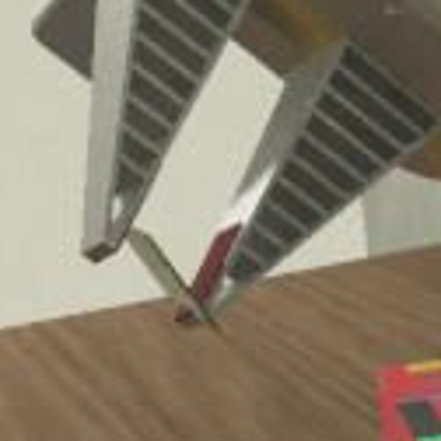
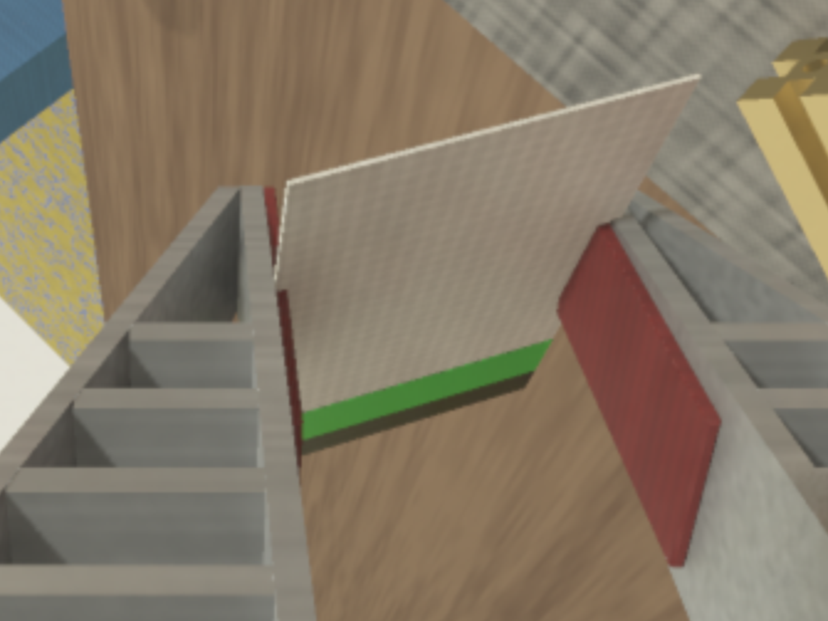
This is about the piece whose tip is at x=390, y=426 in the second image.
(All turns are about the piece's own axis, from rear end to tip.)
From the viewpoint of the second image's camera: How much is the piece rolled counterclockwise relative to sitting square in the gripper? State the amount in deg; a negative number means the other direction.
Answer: +17
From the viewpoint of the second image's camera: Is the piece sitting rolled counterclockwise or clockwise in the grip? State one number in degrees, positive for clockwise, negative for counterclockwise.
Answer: -17
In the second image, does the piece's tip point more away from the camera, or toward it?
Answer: Away
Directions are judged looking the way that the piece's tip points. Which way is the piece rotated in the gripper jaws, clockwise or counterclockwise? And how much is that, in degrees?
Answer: 17 degrees counterclockwise
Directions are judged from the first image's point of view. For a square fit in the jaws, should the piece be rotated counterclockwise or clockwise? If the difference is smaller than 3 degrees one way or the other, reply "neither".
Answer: Counterclockwise
